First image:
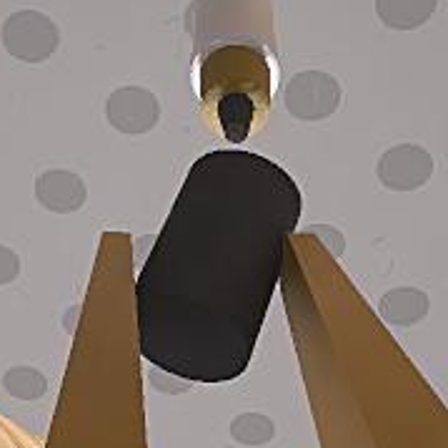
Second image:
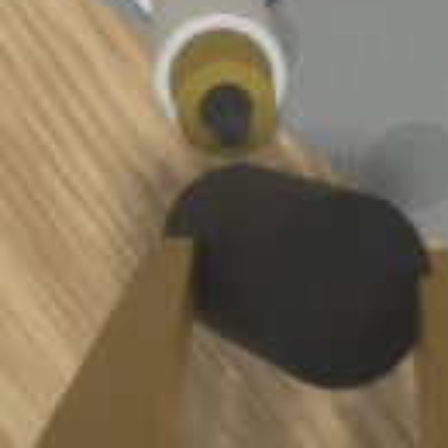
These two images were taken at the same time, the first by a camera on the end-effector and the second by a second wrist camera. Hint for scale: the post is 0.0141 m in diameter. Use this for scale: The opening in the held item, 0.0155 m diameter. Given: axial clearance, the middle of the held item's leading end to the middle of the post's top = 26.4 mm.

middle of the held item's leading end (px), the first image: (244, 193)
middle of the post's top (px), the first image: (236, 132)
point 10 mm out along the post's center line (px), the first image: (236, 161)
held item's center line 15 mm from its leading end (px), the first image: (214, 264)
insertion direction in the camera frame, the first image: [0.08, -0.50, 0.86]
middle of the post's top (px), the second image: (230, 131)
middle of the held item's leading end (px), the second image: (238, 247)
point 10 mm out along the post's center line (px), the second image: (235, 159)
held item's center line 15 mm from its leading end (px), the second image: (290, 268)
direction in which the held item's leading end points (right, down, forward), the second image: [-0.36, 0.08, 0.93]
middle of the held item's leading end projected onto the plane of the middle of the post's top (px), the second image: (225, 165)
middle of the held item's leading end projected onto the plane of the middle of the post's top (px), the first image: (241, 111)
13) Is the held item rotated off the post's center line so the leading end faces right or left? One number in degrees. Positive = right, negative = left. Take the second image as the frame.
-18.3
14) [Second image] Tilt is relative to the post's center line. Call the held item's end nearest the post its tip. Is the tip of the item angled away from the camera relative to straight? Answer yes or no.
yes
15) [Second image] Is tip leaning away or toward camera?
away
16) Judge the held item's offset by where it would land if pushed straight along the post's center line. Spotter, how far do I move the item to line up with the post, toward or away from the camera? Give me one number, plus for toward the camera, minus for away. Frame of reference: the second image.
+4 mm
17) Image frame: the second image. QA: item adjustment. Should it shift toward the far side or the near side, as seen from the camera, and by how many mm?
Near side, 4 mm
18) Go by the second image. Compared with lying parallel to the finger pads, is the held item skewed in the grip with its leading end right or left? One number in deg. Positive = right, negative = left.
-22.2
